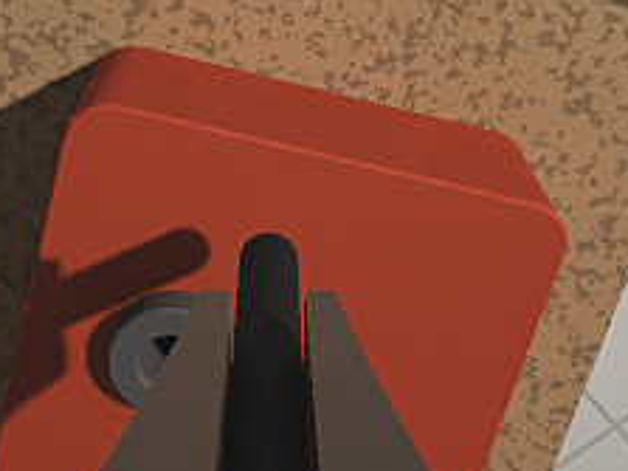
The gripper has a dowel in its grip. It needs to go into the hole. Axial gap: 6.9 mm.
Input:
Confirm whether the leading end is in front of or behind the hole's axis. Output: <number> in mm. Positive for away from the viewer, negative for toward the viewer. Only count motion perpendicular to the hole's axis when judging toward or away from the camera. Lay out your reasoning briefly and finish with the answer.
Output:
Leading end at (268, 259), hole at (169, 365)
Gap along the axis ≈ 6.9 mm
Pushed straight in, it lands at (269, 226)
Its miss has a component of 146.9 px toward the viewer
Scale that way ≈ 7.26 px/mm
Offset = 146.9 / 7.26 = 20.2 mm
Answer: -20.2
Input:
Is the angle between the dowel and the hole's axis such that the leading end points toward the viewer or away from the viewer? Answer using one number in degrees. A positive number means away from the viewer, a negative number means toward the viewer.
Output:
4
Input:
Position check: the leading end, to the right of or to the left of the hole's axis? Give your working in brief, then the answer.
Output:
Leading end at (268, 259), hole at (169, 365)
Gap along the axis ≈ 6.9 mm
Pushed straight in, it lands at (269, 226)
Its miss has a component of 85.4 px to the right
Scale that way ≈ 8.27 px/mm
Offset = 85.4 / 8.27 = 10.3 mm
Answer: right
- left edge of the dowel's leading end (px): (239, 257)
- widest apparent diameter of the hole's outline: 61 px
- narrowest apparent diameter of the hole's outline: 52 px
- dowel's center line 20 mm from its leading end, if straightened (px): (267, 387)
